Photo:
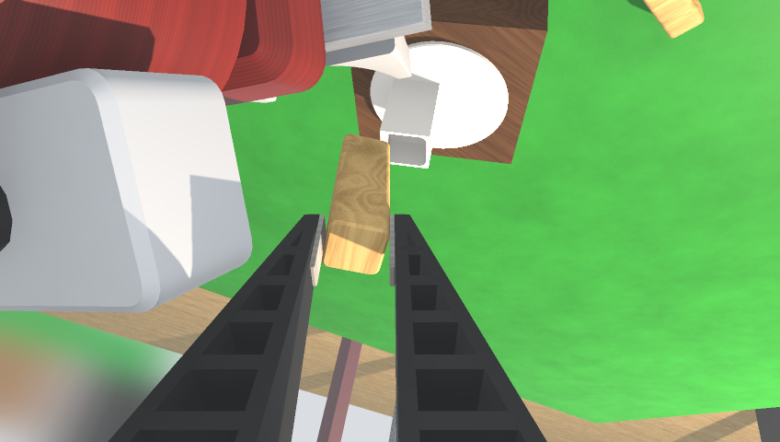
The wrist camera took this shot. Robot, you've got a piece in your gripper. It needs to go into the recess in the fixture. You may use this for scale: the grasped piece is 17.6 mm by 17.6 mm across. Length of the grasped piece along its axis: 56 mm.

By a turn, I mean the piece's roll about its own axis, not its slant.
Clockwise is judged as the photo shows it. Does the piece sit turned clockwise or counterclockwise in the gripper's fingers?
Clockwise
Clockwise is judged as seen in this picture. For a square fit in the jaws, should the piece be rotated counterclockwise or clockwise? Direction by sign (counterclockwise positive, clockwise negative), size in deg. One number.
14
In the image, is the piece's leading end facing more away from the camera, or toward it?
Away
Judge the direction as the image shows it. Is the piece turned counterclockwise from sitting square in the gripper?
No
